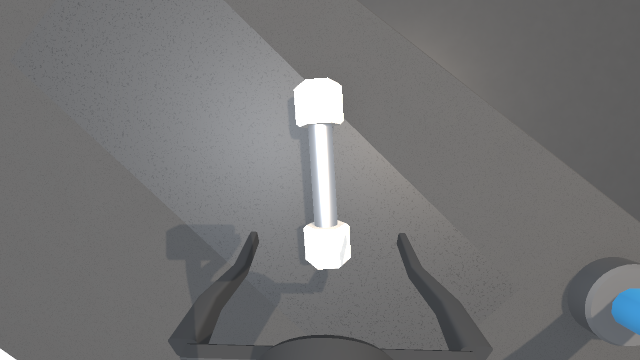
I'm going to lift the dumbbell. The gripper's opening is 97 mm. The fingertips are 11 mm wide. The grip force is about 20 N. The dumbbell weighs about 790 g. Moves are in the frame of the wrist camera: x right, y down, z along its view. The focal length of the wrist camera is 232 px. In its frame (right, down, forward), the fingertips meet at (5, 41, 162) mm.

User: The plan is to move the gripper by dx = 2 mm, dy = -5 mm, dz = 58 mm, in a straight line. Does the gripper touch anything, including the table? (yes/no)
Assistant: no
